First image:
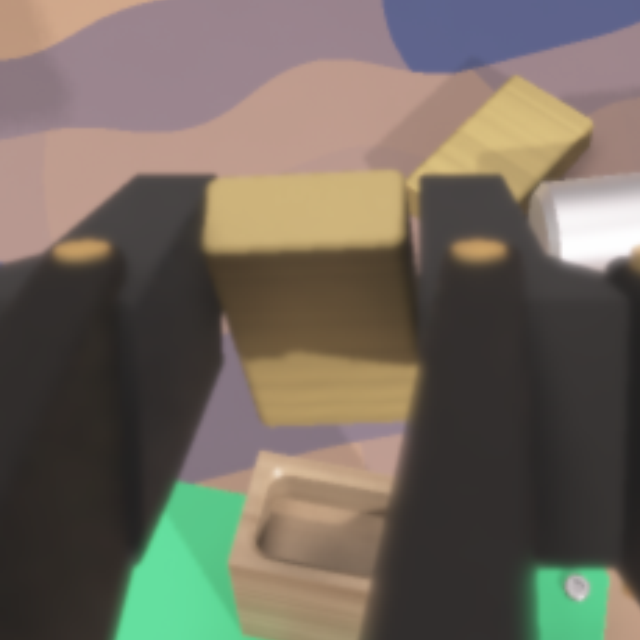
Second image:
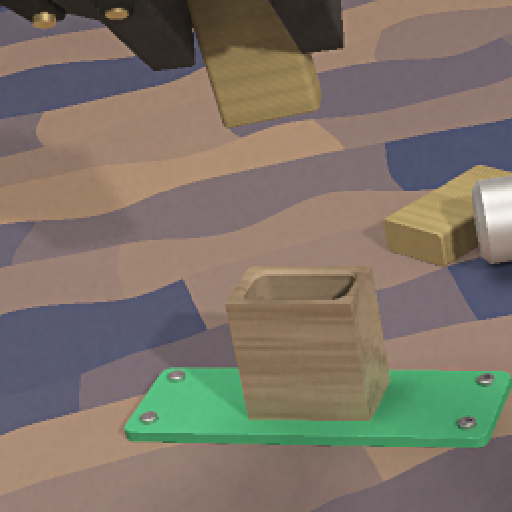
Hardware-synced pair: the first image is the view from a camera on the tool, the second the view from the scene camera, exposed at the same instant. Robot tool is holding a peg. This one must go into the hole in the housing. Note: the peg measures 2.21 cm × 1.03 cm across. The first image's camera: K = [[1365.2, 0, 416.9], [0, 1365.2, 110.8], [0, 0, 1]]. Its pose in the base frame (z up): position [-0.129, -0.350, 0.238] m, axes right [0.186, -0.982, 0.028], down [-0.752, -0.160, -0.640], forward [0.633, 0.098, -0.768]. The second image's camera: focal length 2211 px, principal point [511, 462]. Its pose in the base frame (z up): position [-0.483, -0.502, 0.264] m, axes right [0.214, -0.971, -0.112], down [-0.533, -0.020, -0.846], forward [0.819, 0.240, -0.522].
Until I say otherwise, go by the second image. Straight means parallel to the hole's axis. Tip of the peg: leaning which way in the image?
Right
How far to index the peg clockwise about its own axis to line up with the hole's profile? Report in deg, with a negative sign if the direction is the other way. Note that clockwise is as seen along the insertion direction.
+11
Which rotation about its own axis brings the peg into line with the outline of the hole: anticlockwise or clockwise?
clockwise
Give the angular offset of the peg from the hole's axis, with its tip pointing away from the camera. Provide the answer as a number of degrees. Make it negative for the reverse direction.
-2
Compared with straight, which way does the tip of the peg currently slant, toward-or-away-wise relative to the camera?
Toward the camera
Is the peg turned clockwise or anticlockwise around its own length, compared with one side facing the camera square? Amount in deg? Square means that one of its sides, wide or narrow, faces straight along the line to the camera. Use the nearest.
13° clockwise
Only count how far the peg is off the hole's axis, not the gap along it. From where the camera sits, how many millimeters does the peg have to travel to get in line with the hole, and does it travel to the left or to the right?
1.3 mm, to the left
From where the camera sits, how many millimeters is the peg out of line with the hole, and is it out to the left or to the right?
1.3 mm, to the right
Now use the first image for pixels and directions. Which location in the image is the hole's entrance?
[339, 523]
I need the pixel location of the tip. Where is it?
[345, 389]
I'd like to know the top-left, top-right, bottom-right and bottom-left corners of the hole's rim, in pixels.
[271, 469], [427, 498], [411, 581], [249, 549]
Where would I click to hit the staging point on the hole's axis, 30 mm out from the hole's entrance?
[336, 435]
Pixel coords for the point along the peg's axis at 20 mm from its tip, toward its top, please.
[326, 306]
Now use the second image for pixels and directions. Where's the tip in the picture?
[273, 112]
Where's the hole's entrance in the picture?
[298, 284]
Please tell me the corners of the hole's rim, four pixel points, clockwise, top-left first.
[257, 271], [357, 271], [342, 298], [239, 297]
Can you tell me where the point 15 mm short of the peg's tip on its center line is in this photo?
[255, 49]
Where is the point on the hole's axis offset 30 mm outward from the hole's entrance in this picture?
[277, 167]
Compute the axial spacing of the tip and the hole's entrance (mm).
43.5
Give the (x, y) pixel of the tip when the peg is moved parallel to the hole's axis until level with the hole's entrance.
[304, 284]
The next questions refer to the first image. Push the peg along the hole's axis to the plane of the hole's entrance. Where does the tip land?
[349, 525]
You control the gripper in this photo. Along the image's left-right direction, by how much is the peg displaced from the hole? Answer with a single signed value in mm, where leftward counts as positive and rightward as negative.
-1.4 mm
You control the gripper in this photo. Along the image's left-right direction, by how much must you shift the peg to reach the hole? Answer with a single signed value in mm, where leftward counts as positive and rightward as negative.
+1.4 mm
